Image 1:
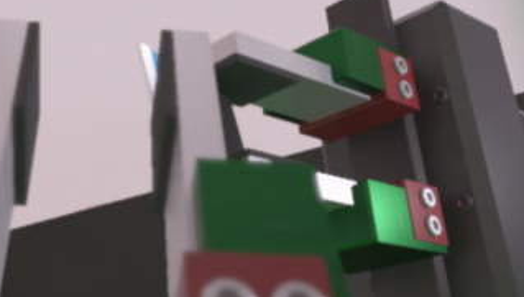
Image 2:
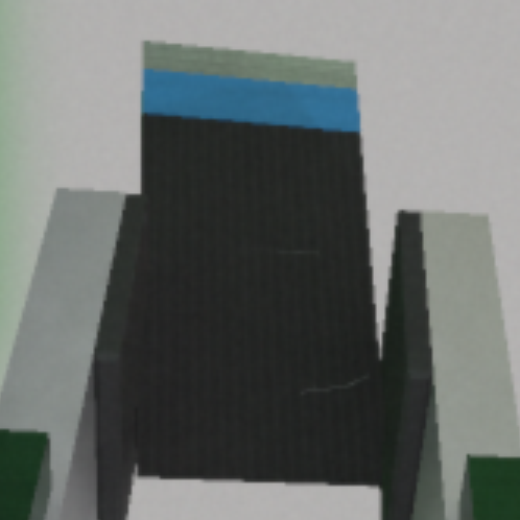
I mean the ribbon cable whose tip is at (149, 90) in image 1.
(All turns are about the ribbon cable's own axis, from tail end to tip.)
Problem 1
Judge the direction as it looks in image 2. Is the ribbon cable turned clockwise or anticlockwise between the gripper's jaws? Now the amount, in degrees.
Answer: clockwise, 8.1°
